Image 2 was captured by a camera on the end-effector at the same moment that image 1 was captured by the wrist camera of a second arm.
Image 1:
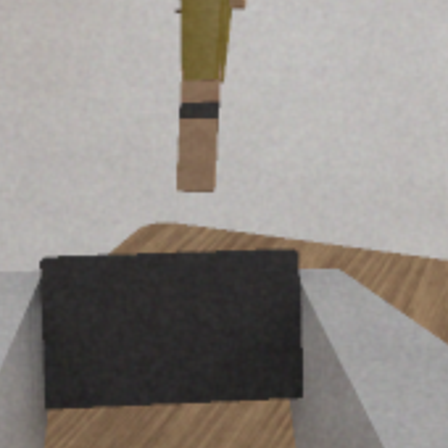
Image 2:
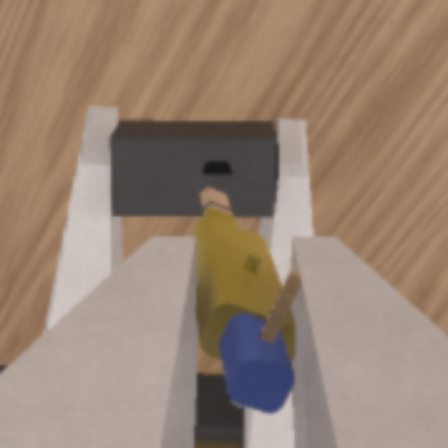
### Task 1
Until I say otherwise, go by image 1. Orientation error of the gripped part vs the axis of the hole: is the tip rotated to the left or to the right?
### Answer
left

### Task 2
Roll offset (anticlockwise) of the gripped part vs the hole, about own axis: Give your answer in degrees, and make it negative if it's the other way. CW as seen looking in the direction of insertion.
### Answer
-23.3

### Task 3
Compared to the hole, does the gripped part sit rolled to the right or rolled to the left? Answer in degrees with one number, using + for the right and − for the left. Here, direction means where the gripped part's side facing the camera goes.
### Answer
-23.3

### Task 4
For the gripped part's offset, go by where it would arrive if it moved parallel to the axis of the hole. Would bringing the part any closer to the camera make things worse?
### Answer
Yes

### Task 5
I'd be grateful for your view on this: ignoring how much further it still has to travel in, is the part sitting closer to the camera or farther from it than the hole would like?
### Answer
closer
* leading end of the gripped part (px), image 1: [197, 191]
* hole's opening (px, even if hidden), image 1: [200, 258]
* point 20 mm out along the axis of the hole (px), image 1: [193, 95]
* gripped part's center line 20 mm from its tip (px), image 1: [205, 25]
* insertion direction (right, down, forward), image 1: [0.04, 1.00, -0.03]
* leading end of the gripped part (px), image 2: [214, 195]
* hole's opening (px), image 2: [217, 168]
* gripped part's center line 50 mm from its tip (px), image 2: [240, 300]
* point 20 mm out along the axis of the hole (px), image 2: [215, 195]
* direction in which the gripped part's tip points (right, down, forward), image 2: [-0.13, -0.33, 0.93]
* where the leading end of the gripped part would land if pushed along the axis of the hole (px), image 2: [215, 184]
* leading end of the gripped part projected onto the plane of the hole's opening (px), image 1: [199, 255]

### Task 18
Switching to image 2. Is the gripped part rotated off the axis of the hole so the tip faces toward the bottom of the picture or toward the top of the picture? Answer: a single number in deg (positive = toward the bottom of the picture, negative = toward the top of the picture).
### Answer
-1.8

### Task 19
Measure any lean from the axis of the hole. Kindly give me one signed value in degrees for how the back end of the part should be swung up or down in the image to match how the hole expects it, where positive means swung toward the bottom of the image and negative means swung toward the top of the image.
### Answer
-1.8°
